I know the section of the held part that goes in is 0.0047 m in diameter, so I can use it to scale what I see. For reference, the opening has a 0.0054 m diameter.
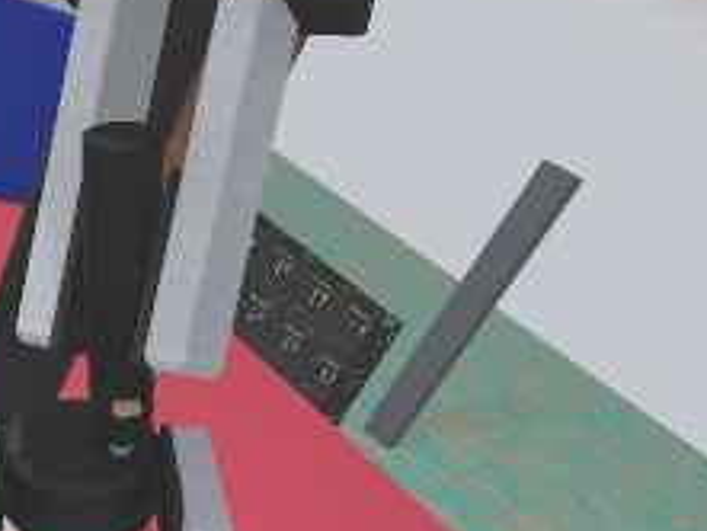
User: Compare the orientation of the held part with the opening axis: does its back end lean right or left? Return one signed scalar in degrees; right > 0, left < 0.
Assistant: -2.1
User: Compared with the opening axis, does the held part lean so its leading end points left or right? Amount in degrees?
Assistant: 2.1° right
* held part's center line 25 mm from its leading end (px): (121, 342)
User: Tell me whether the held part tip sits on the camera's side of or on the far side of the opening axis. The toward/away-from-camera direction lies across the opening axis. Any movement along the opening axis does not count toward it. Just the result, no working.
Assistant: camera's side
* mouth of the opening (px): (102, 440)
